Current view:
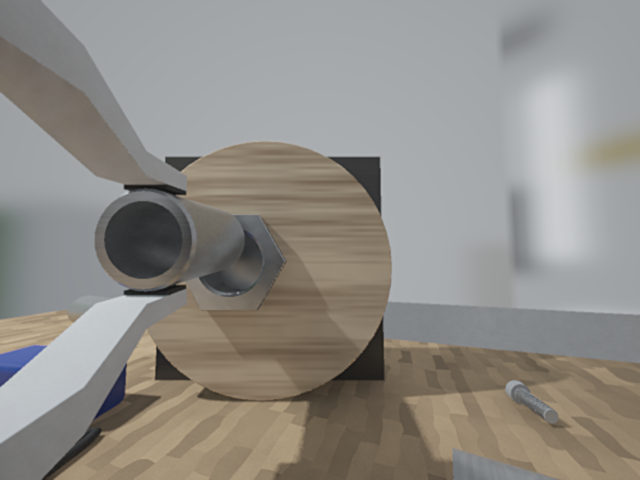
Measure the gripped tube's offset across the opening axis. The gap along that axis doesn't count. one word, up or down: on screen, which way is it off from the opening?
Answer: up
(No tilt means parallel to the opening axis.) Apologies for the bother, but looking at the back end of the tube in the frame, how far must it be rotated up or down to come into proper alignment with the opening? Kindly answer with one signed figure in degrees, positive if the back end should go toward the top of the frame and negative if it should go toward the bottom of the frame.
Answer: +4°
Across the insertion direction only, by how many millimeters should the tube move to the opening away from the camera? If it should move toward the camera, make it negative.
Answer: -10 mm
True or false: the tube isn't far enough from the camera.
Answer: False
